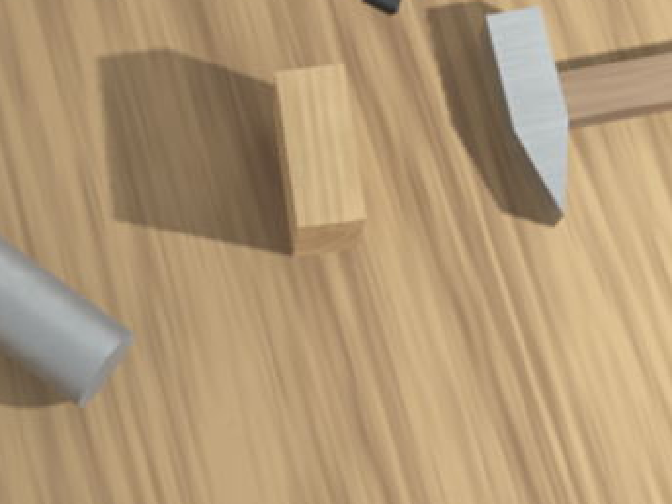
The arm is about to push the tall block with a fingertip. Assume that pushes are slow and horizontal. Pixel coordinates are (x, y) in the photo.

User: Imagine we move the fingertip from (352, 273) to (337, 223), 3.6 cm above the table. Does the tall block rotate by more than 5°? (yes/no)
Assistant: no
